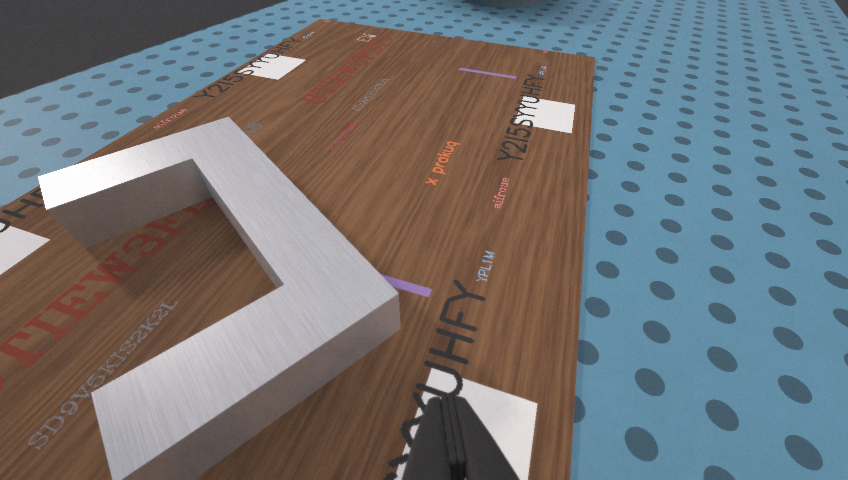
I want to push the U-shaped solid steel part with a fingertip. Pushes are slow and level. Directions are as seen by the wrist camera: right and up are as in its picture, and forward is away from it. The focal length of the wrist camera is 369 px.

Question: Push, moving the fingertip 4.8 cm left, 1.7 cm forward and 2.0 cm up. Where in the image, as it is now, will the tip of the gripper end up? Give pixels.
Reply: (307, 325)

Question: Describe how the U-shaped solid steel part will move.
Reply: It slides along with almost no turn.
